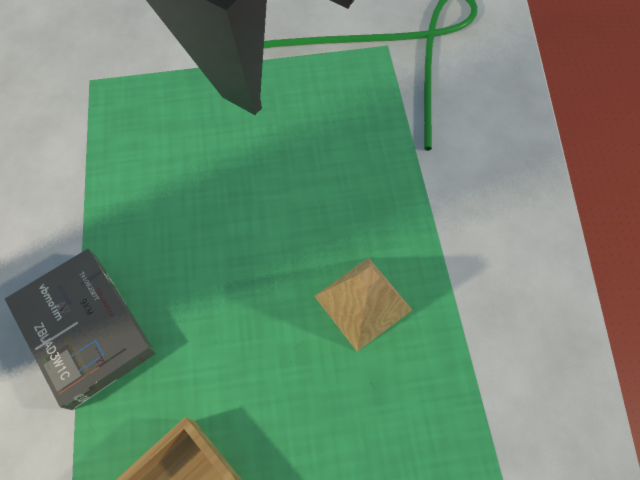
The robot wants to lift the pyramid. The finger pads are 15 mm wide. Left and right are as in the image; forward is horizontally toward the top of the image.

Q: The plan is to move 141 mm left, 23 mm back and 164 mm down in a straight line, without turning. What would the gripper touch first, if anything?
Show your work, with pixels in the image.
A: Path of the gripper's tip: (291, 48) to (94, 258)
Height above the table: 209 mm to 45 mm
Nothing is in the way.
Answer: Nothing
